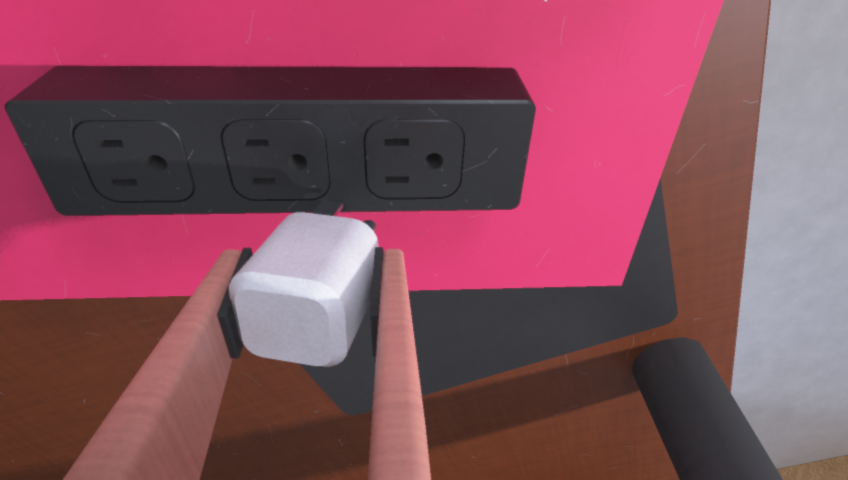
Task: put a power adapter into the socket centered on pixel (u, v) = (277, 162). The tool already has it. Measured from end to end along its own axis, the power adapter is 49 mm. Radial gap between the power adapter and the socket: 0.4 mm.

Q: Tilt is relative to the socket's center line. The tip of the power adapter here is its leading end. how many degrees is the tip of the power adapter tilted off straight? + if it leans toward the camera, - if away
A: -3.1°

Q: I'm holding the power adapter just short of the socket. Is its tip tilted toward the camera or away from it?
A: Away from the camera.

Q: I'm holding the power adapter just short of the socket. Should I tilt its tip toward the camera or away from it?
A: Toward the camera.

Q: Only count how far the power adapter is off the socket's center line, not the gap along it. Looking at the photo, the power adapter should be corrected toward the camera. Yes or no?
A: Yes

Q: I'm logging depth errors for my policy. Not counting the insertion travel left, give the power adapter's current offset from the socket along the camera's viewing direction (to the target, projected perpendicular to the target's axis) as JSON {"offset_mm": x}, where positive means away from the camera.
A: {"offset_mm": 10.4}

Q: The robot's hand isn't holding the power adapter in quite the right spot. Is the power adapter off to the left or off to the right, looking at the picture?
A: It's off to the right.

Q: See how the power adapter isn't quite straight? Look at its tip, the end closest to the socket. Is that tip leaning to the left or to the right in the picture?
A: Right
